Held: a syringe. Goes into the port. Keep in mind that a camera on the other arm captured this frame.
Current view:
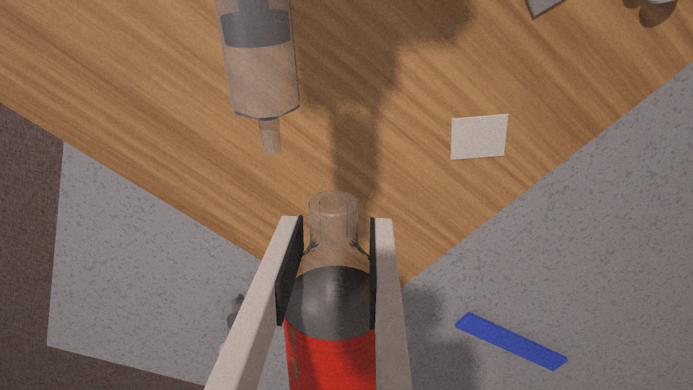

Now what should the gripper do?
Swing the syringe's back end 2.3 deg right, pivoting on its tip. Shift the syringe 15 mm right and 21 mm closer to the camera. Then slide it straight in.
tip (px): [272, 151]
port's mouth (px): [333, 201]
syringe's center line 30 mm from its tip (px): [257, 36]
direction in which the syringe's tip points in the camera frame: [0.04, 0.87, 0.50]

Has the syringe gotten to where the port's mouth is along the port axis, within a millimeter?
no
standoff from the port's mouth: 4 mm
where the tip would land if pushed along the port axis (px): [274, 165]
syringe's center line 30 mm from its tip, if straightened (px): [262, 36]
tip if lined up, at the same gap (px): [333, 185]
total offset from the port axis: 26 mm
